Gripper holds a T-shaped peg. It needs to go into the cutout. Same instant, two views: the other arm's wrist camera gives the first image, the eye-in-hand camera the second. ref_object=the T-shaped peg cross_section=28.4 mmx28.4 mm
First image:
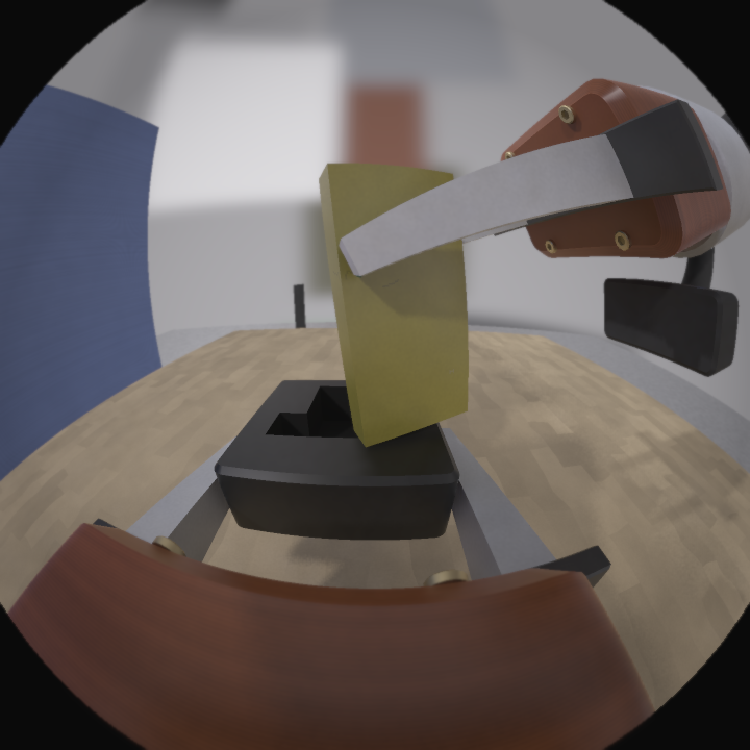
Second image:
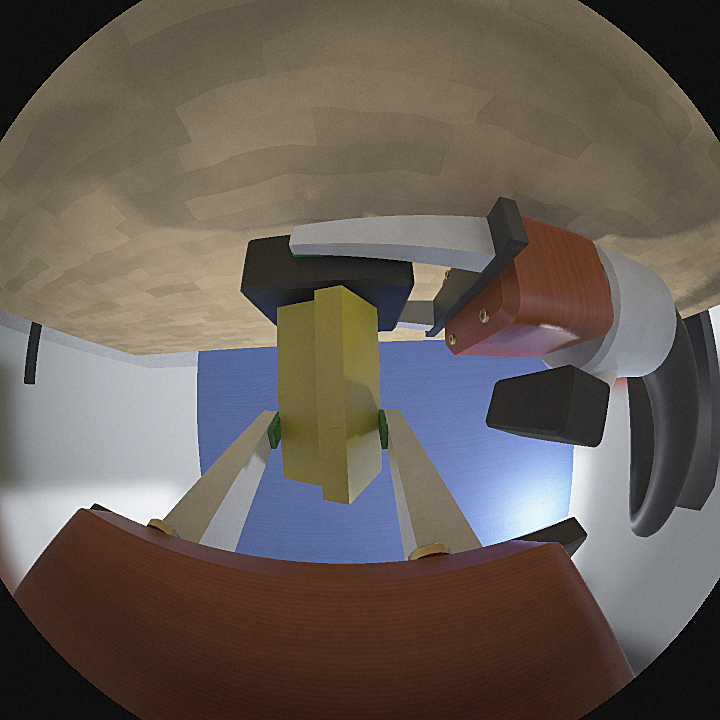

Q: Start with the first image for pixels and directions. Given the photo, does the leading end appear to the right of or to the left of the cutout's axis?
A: right

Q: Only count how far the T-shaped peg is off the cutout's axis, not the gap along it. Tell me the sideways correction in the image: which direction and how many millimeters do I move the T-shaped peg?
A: Left, 17 mm

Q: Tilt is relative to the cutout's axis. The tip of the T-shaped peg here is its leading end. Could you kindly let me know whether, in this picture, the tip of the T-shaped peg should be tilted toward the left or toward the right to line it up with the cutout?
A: The tip should be tilted toward the left.

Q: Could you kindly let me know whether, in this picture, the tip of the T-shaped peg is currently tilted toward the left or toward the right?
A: The tip is tilted toward the right.

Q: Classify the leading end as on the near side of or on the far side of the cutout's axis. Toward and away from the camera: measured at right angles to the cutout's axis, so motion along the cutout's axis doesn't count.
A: near side

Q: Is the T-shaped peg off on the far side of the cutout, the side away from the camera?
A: No

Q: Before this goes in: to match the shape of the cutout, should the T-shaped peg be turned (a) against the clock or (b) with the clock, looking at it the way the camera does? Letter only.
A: b

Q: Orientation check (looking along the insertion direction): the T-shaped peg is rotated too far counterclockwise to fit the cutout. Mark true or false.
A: True

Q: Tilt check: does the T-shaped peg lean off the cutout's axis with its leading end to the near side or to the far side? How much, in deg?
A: 0°
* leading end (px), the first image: (395, 406)
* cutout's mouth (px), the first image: (336, 407)
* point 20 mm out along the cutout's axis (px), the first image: (333, 339)
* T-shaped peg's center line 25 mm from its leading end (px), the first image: (386, 316)
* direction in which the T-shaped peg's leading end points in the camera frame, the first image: [0.11, 0.93, 0.34]
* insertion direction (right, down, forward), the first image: [0.00, 0.94, 0.34]
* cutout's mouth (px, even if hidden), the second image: (322, 317)
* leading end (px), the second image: (322, 304)
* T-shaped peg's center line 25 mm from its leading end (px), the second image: (323, 381)
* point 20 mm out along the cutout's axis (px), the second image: (322, 367)
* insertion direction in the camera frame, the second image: [-0.02, -0.99, 0.16]
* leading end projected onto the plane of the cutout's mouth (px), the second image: (322, 300)
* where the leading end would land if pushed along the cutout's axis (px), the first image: (395, 410)
